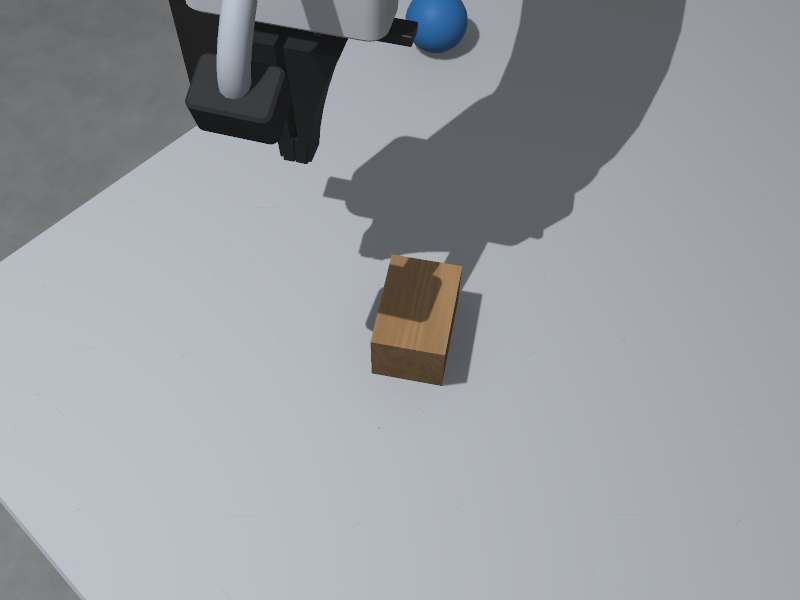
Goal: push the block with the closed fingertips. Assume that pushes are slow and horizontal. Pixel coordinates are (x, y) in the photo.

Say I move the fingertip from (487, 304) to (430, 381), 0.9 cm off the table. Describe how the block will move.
It slides, and turns clockwise by about 15° (seen from above).
